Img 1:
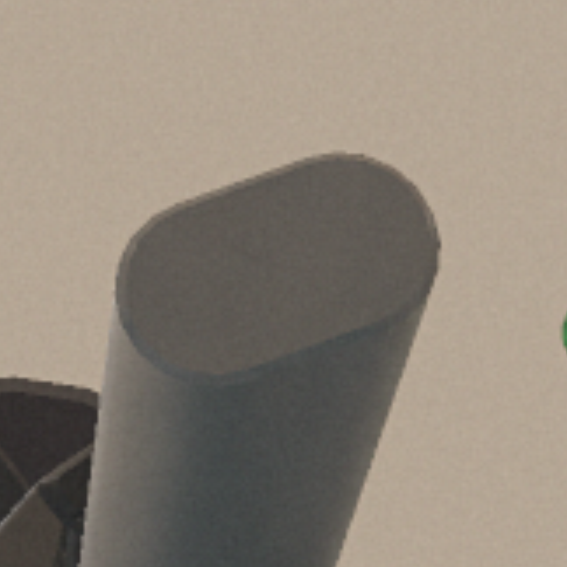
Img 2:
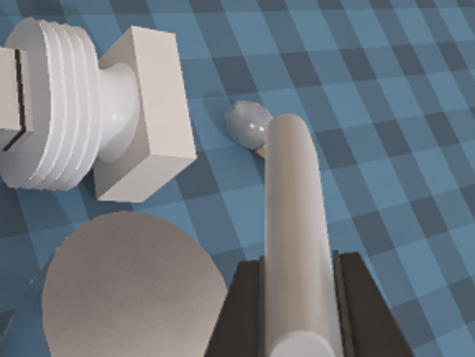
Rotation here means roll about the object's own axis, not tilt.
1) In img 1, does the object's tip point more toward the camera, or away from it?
toward

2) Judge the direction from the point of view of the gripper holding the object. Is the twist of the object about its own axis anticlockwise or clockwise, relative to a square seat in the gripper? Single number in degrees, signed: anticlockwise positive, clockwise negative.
15

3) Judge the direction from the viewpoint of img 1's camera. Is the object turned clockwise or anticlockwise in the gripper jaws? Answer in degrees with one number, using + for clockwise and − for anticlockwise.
15
